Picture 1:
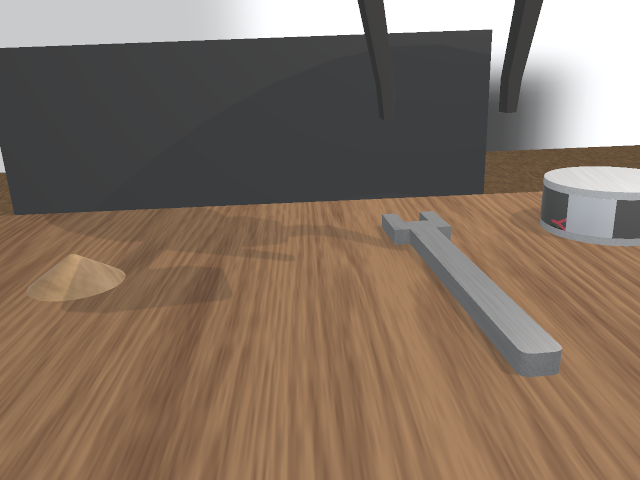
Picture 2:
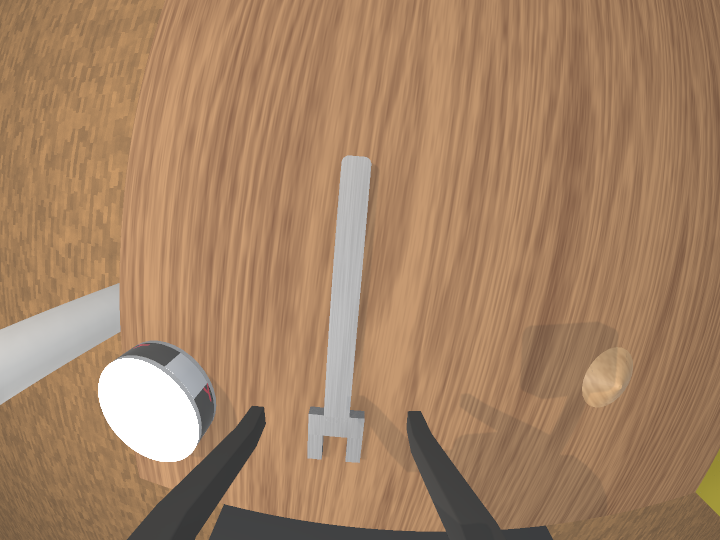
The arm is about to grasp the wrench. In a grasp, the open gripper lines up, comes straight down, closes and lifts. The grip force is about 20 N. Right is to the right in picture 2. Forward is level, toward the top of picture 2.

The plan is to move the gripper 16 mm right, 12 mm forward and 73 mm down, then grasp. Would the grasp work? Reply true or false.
false
